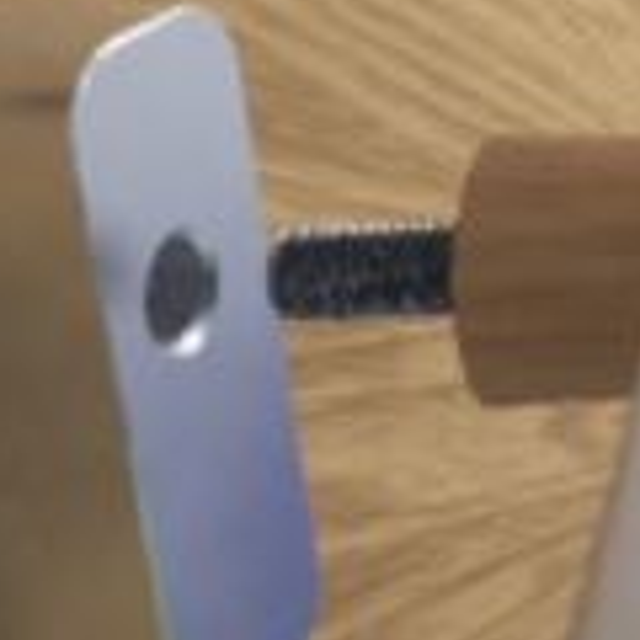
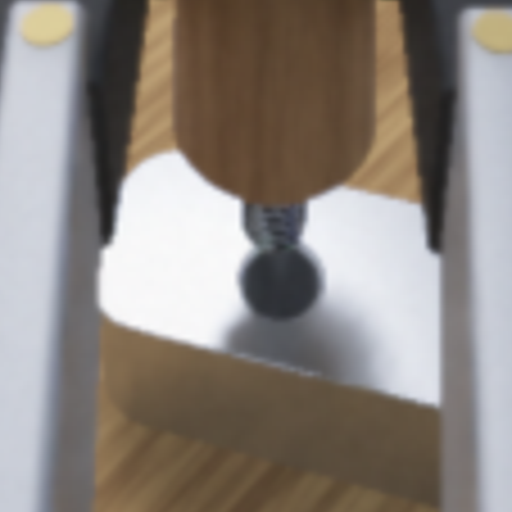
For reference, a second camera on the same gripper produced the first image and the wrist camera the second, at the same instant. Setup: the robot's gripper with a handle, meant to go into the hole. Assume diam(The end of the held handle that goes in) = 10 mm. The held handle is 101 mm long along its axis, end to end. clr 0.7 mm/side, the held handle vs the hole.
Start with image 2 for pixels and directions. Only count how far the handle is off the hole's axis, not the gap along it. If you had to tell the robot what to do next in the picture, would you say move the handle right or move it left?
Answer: I'd say move it right.

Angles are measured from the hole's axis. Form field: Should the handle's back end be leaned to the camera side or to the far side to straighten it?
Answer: The back end should be leaned 2° to the camera side.

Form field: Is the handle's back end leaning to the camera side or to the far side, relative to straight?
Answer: The back end leans 2° to the far side.

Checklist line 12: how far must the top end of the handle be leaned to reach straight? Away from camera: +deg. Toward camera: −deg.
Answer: -2°

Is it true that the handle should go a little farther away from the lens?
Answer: No

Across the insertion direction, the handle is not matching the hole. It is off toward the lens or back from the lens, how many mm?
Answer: Back from the lens, 1.5 mm.

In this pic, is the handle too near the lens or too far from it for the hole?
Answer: Too far
